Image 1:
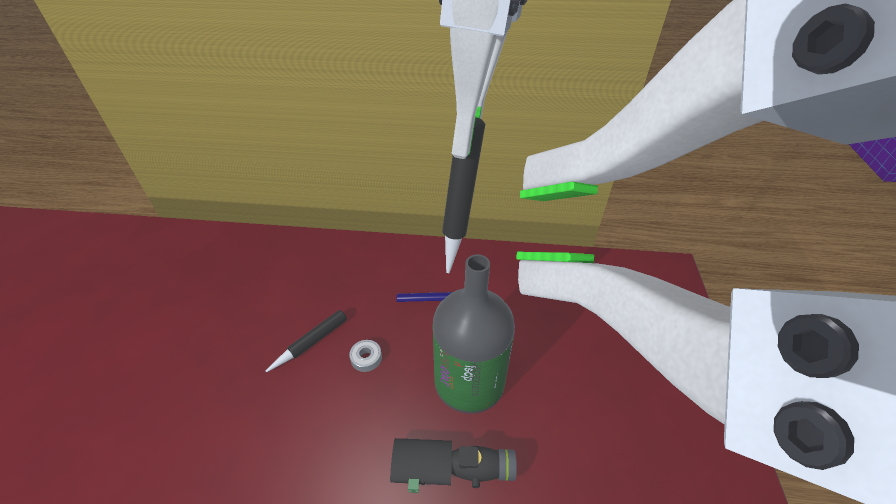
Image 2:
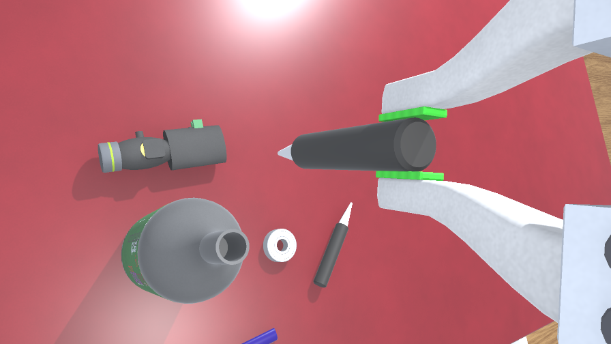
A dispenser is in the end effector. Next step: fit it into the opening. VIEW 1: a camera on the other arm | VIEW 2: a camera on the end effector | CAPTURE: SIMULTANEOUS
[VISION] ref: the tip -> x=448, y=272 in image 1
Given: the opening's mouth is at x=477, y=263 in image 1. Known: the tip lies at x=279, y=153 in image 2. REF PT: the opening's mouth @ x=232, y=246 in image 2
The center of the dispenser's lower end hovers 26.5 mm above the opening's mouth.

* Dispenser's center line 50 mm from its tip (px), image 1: x=461, y=184
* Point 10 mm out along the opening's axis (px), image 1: x=478, y=251
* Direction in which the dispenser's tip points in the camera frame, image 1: [-0.11, 0.81, 0.57]
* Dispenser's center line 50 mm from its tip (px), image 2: x=346, y=149
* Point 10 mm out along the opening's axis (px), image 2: x=241, y=246
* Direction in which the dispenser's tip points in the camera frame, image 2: [-0.43, -0.02, 0.90]
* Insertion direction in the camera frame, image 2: [-0.50, 0.18, 0.85]
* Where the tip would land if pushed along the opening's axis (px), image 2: x=253, y=166
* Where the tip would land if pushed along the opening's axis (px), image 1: x=447, y=304
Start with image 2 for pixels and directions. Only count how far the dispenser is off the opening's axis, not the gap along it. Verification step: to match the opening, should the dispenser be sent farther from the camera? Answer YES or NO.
NO
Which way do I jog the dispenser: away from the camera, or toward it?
toward
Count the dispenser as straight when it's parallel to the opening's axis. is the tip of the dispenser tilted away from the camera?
yes
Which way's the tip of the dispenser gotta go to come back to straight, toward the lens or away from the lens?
Toward
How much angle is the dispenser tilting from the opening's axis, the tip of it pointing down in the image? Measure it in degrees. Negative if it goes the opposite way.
-10
